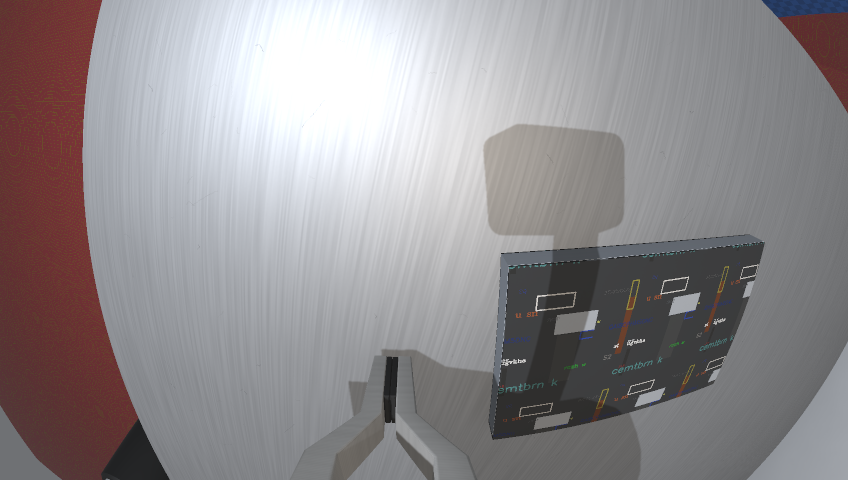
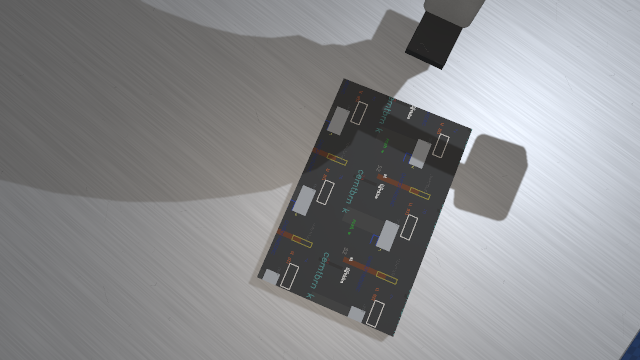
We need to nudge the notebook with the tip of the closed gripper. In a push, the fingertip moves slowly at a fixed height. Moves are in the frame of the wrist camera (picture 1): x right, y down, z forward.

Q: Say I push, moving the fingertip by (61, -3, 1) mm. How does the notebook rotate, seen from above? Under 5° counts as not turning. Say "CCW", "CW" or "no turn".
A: no turn

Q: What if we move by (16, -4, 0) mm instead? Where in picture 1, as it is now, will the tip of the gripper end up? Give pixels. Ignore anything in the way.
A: (433, 362)
